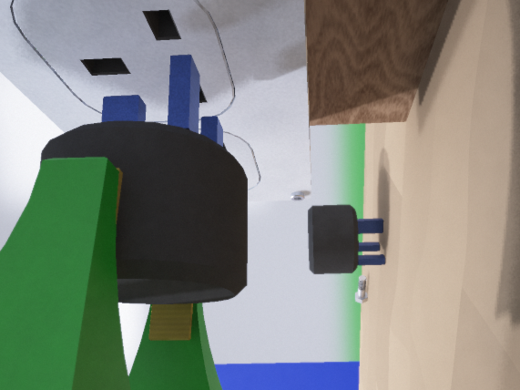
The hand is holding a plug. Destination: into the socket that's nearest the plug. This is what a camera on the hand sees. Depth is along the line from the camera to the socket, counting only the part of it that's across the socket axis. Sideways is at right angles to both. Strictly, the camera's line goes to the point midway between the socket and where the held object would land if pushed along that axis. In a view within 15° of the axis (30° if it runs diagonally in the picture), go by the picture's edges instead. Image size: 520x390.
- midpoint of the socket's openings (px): (138, 65)
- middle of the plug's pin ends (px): (158, 97)
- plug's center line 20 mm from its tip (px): (154, 182)
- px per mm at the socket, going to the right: 4.8
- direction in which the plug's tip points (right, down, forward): [-0.02, -0.98, 0.20]
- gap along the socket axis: 8.6 mm
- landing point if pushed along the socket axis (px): (160, 64)
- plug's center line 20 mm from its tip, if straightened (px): (152, 180)
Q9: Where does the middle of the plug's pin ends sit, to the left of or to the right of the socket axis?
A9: right
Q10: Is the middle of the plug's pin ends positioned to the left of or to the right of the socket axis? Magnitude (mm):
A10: 4.7 mm right
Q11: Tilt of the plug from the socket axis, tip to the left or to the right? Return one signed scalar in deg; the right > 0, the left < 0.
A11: -1.0
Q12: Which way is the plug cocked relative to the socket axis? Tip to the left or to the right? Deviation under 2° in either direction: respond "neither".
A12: neither
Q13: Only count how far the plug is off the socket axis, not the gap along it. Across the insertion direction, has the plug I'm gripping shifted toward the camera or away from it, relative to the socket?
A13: It has shifted toward the camera.
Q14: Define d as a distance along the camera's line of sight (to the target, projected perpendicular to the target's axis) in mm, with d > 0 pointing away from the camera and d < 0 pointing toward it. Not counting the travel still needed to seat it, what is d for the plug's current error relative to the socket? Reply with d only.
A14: -2.0
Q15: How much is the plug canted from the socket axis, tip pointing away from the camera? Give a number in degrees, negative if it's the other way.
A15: -2.5
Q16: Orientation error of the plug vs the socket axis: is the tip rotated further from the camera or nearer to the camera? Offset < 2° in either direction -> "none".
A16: nearer
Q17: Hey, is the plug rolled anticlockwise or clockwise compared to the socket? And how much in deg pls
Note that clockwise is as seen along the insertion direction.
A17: 0.0°
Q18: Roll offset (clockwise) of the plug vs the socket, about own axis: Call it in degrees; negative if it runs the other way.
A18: 0.0
